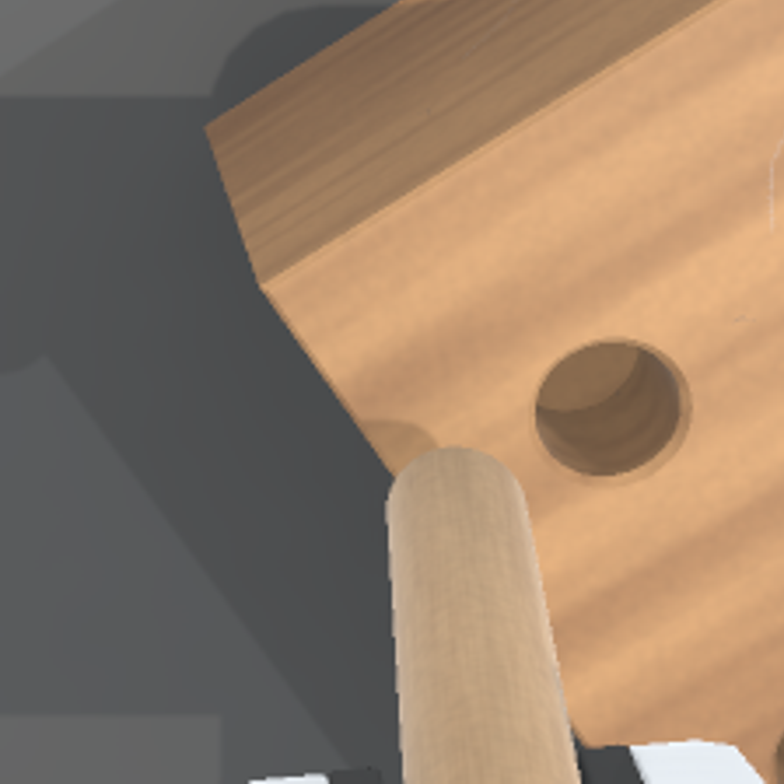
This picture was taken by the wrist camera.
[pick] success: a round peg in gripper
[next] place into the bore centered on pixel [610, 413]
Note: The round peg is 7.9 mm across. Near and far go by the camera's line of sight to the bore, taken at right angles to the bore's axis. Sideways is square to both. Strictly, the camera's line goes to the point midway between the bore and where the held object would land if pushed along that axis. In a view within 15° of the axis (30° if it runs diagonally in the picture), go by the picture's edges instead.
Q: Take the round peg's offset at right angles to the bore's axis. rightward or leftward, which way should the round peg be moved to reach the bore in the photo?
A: rightward
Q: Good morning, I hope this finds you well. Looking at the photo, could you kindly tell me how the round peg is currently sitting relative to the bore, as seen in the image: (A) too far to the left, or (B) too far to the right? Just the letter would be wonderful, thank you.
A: A
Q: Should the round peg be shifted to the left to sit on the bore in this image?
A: No
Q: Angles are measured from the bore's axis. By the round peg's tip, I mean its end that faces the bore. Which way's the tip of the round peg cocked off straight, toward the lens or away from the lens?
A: Away
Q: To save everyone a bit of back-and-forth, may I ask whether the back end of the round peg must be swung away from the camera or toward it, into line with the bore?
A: Away
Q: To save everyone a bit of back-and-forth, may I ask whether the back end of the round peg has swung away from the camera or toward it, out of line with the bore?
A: Toward
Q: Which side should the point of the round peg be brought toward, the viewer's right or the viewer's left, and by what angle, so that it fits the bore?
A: The viewer's left, 6°
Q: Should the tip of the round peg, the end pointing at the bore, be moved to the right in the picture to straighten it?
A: No
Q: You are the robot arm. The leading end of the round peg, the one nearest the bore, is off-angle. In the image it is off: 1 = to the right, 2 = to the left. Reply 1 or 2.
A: 1
